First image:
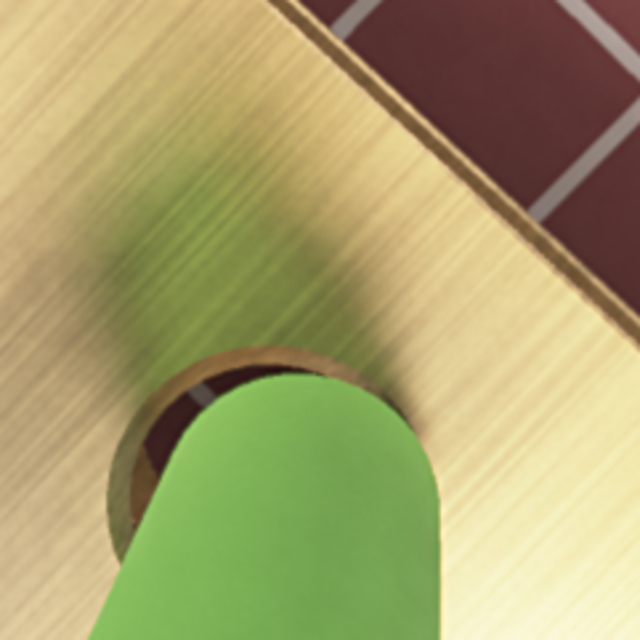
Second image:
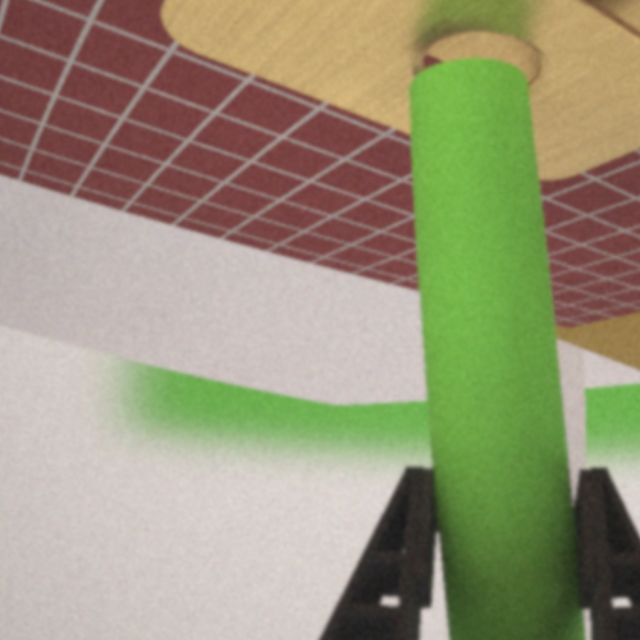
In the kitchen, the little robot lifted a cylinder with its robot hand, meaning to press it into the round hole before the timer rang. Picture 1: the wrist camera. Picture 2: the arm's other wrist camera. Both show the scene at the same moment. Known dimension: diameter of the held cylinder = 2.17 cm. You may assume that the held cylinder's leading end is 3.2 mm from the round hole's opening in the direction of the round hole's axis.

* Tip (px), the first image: (300, 513)
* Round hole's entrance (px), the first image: (268, 504)
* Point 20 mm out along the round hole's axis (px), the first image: (275, 601)
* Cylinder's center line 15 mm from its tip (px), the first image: (288, 570)
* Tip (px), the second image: (468, 87)
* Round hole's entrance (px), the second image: (481, 72)
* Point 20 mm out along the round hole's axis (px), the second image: (479, 170)
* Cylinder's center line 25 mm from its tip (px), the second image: (479, 218)
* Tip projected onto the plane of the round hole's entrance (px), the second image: (468, 73)
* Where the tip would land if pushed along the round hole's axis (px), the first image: (299, 499)
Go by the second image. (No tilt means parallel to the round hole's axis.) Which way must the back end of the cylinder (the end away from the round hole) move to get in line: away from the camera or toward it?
Toward it
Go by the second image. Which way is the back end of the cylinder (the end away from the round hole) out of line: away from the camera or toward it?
Away from the camera
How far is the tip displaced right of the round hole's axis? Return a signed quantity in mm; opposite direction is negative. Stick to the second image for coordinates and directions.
-2.4
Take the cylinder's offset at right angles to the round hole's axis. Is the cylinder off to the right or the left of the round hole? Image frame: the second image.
It's off to the left.
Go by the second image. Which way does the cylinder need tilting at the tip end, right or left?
Right
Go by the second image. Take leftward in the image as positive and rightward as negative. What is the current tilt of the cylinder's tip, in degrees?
5.8°
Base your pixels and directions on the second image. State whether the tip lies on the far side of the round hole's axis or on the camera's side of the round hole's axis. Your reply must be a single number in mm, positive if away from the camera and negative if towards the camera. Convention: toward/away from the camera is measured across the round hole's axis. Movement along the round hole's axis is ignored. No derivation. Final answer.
+0.5
